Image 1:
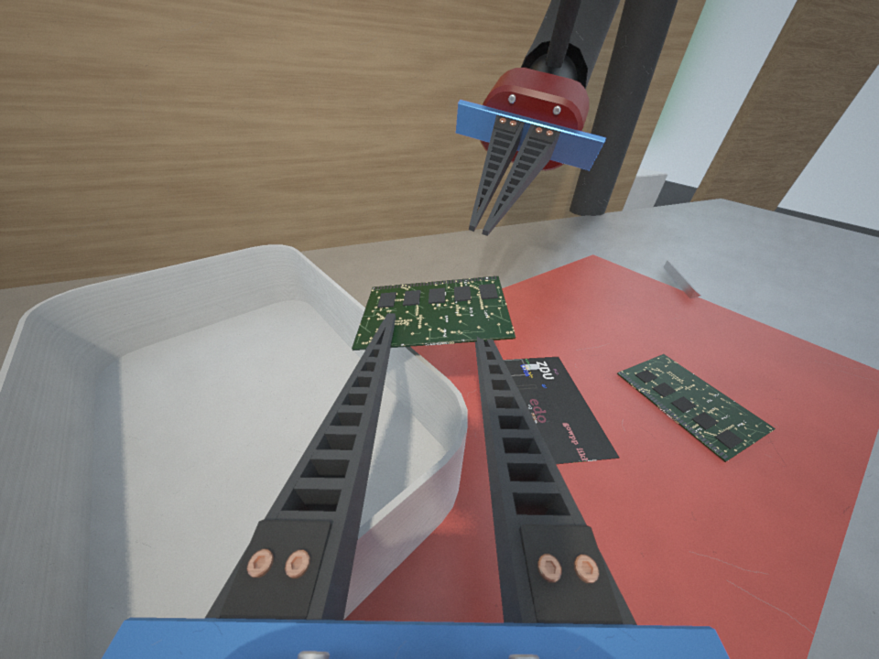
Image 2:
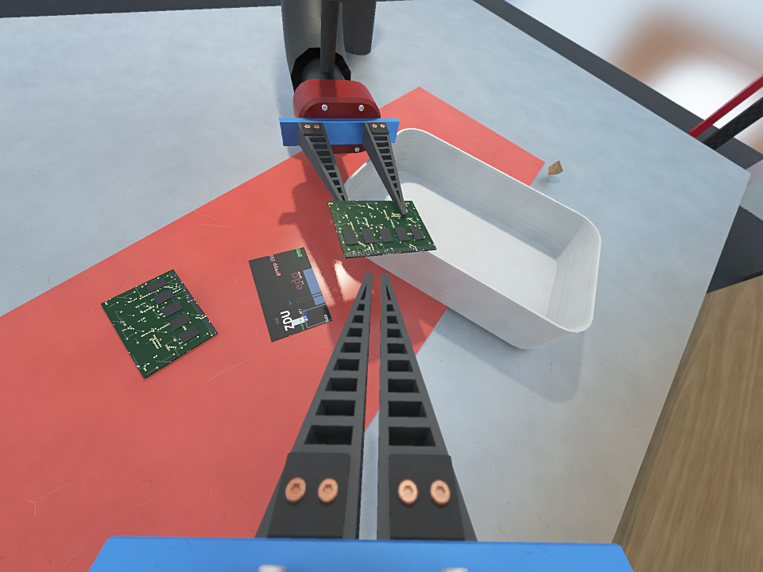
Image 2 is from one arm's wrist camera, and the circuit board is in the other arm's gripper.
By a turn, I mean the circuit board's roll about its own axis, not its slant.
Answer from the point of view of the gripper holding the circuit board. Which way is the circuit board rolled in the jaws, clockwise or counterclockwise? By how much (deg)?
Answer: counterclockwise, 7°
